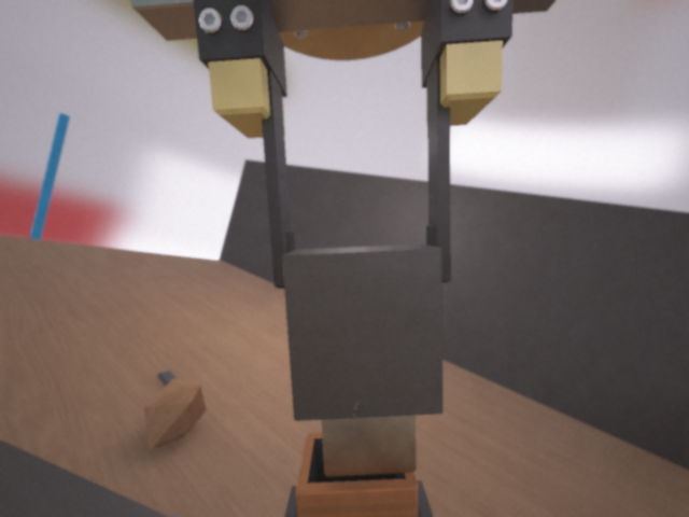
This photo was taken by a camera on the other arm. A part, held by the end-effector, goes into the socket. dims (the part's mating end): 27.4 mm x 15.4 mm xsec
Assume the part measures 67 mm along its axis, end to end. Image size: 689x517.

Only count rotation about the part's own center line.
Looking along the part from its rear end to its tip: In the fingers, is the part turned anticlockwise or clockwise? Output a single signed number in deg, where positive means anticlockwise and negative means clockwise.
3
